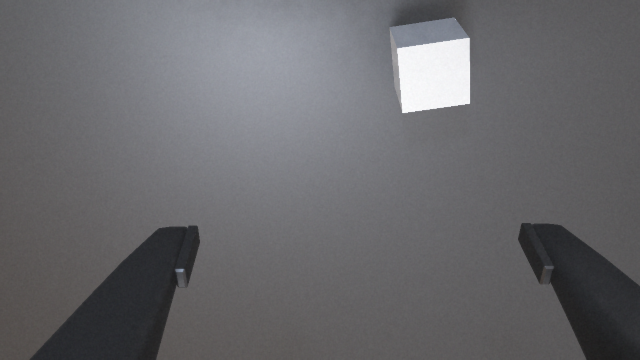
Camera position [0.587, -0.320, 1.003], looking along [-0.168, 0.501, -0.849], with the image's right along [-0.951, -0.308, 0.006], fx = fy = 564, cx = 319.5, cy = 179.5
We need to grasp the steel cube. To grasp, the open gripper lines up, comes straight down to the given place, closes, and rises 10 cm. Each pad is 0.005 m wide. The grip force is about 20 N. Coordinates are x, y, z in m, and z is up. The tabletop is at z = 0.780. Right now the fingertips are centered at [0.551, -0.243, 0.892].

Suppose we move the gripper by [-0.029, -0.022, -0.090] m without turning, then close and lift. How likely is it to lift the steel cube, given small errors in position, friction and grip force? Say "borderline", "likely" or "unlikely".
likely
